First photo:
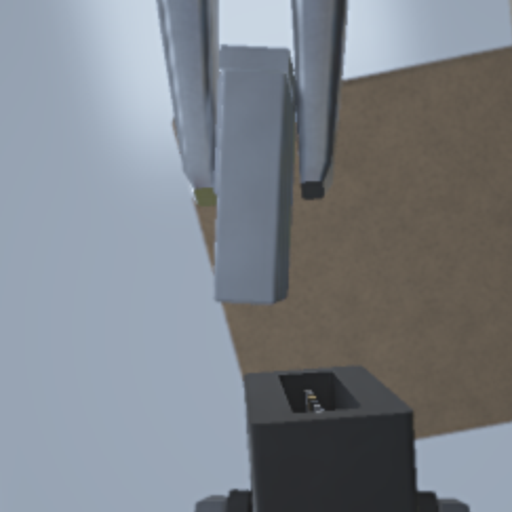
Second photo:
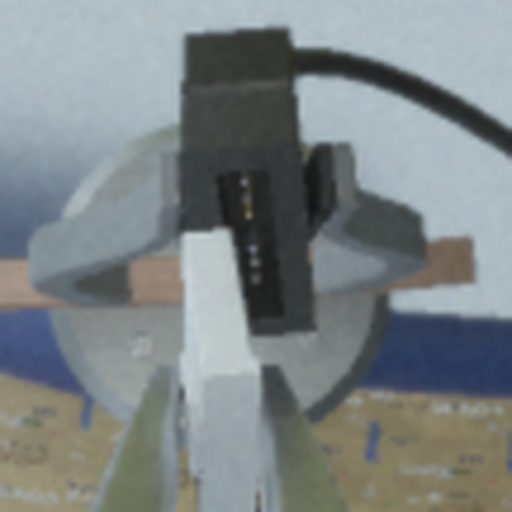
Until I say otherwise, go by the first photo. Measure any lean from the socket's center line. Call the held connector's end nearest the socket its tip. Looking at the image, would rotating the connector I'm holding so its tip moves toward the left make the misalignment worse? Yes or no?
Yes

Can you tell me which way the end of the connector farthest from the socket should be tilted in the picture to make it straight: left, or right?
Left

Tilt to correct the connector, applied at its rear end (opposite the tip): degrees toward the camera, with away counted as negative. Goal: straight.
2°

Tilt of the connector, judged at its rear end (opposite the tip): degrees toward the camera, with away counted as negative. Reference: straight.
-2°

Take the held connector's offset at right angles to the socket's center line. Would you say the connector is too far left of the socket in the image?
Yes
